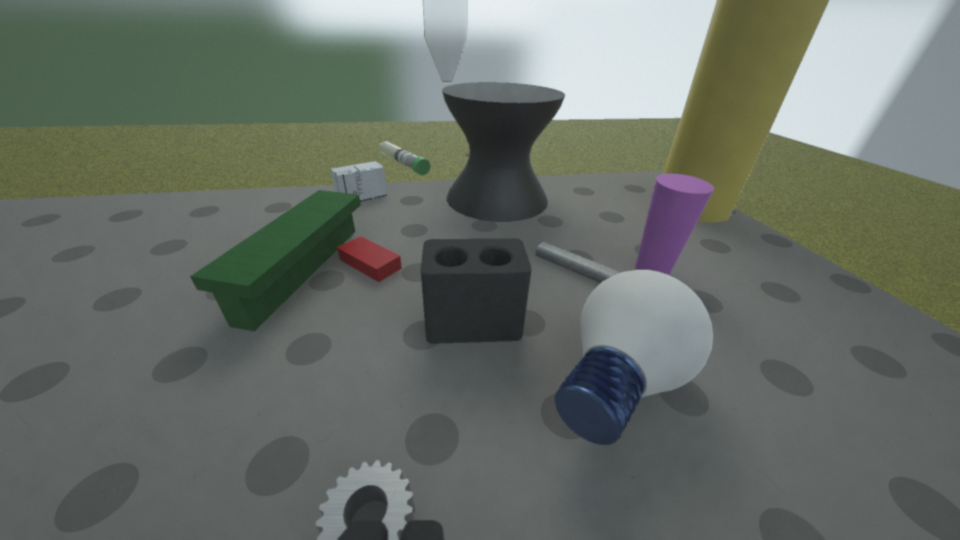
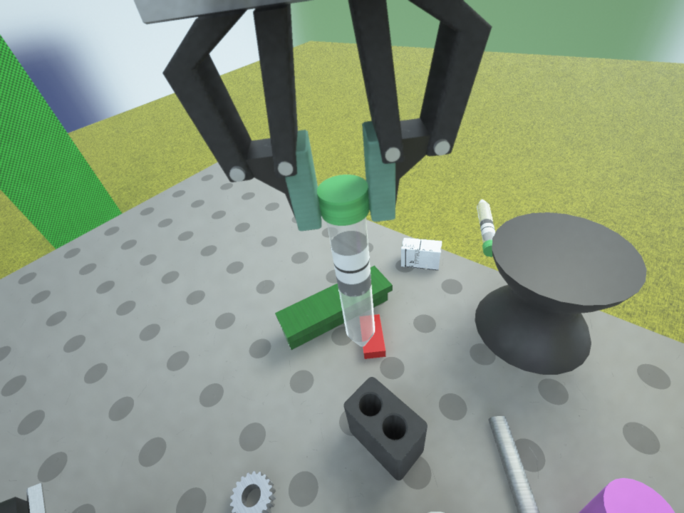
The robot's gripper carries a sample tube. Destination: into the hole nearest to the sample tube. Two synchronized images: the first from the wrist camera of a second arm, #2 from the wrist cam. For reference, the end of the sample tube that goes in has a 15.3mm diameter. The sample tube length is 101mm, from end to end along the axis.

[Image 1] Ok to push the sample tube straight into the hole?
Yes. It's lined up and straight, so guide it straight in.
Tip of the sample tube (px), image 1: (446, 81)
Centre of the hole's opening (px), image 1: (451, 256)
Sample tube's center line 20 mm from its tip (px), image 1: (445, 16)
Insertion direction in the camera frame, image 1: [-0.03, 0.83, 0.56]
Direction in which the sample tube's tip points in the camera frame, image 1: [-0.03, 0.83, 0.56]
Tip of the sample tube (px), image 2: (362, 343)
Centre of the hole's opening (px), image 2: (370, 404)
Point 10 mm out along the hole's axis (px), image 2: (369, 398)
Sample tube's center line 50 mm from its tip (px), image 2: (354, 284)
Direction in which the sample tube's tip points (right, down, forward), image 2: [0.11, 0.72, 0.68]
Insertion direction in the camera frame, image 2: [0.11, 0.72, 0.68]
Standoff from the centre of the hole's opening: 78.6 mm
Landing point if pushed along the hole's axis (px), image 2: (369, 403)
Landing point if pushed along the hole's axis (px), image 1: (450, 256)
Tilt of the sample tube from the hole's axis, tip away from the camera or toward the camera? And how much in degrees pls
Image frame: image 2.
0 degrees
